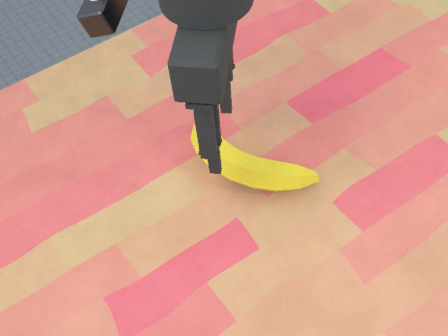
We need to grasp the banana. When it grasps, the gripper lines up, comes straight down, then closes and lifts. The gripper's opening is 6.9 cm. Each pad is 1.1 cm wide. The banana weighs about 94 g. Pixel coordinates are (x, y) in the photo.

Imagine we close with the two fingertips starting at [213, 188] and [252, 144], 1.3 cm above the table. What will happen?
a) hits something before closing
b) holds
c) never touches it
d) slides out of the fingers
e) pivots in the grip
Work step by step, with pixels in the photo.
Way in: clear.
The fingers overlap it by 1.8 cm from their tips.
Width at the pads: 3.5 cm
Once gripped, the pads press on it head-on.
Weight: about 94 g
Center of mass: [242, 162], 0.8 cm horizontally from the middle of where it's gripped
The pads can hold that.
Answer: b
